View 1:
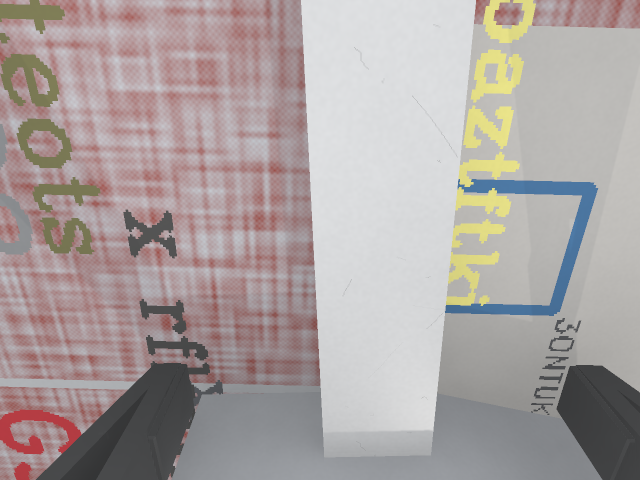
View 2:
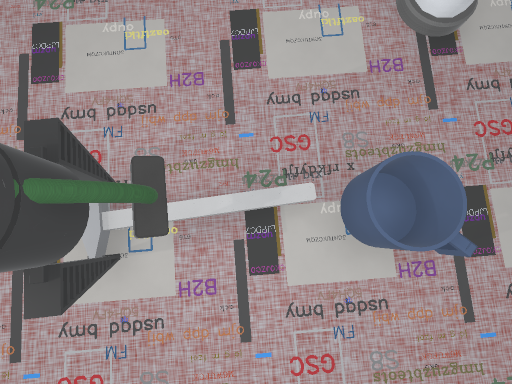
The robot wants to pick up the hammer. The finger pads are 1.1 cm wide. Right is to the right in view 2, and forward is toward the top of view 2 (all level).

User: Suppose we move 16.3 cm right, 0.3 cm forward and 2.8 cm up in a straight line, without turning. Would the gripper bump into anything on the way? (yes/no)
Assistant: no
